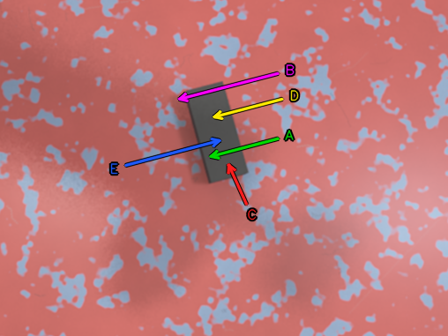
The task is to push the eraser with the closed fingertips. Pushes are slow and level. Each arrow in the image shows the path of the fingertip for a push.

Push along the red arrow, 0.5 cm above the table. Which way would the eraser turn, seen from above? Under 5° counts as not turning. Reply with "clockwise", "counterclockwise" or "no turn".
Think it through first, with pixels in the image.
The push goes from [246, 203] to [228, 164].
In the image, it goes mostly up.
The center of mass is at [215, 133].
The push's line passes through the center of mass.
Pushing up, through the center of mass, slides it with almost no turn.
Answer: no turn
